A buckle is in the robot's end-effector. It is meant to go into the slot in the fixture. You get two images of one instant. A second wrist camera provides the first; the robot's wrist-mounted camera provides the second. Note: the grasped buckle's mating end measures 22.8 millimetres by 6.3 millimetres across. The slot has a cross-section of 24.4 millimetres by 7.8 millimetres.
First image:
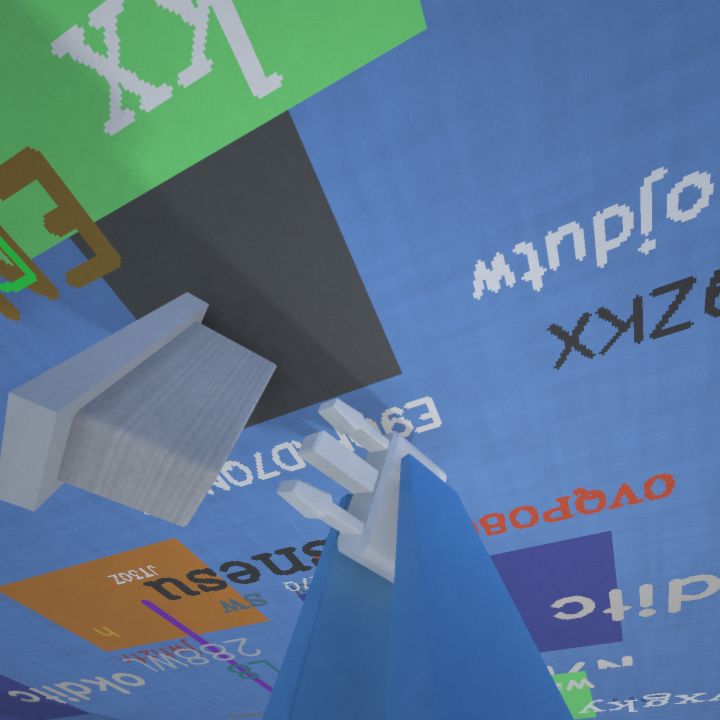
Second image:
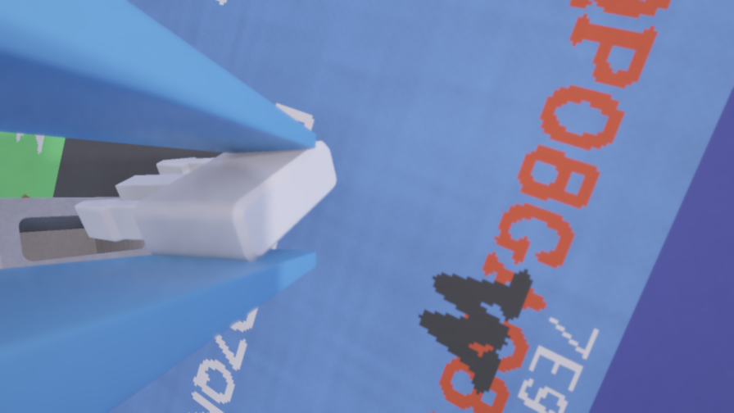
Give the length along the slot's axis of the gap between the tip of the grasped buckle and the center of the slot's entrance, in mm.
12.4
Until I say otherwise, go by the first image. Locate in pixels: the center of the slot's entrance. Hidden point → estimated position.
(239, 432)
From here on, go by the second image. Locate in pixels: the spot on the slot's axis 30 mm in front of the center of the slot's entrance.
(199, 200)
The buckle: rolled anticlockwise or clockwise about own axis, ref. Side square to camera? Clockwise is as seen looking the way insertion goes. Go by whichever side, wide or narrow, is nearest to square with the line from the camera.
anticlockwise
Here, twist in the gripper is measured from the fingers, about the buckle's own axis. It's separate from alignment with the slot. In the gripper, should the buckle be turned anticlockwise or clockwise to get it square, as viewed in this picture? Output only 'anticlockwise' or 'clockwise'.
clockwise
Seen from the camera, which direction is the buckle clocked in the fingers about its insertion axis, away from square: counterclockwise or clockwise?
counterclockwise
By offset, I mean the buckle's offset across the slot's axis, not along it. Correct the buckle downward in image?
Yes
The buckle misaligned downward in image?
No
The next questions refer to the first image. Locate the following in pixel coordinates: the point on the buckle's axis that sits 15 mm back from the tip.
(361, 479)
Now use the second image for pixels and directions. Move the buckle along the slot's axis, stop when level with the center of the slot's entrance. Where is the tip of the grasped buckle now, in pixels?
(88, 210)
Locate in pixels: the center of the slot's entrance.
(89, 234)
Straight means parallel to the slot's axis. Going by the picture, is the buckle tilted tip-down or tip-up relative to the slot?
tip-up
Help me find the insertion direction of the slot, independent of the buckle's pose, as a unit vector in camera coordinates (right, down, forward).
[-0.87, 0.22, 0.44]
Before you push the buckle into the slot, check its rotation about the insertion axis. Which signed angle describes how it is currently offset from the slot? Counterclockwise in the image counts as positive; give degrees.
+26°
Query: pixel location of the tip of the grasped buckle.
(130, 195)
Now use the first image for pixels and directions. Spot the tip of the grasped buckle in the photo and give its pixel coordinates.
(308, 441)
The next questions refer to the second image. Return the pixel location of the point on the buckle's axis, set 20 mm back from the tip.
(212, 195)
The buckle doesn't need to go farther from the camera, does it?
No, it doesn't.
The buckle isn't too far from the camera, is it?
Yes, it is.
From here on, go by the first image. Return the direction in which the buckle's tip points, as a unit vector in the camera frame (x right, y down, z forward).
[-0.69, -0.63, -0.35]
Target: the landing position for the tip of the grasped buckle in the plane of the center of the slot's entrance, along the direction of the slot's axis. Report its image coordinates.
(251, 413)
